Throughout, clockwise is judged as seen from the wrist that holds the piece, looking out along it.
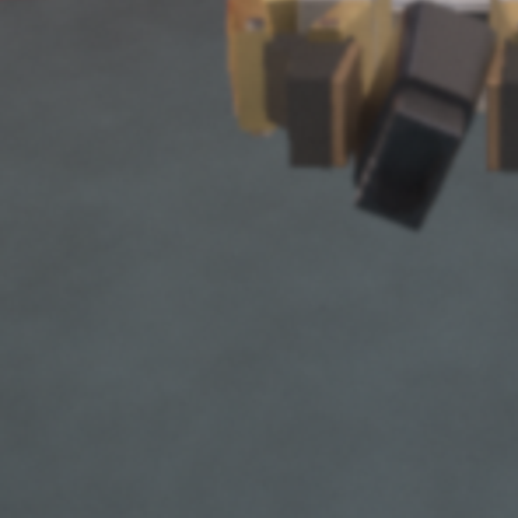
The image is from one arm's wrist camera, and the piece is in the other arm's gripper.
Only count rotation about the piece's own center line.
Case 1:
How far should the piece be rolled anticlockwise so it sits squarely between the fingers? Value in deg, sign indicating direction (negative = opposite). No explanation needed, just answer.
-23.0
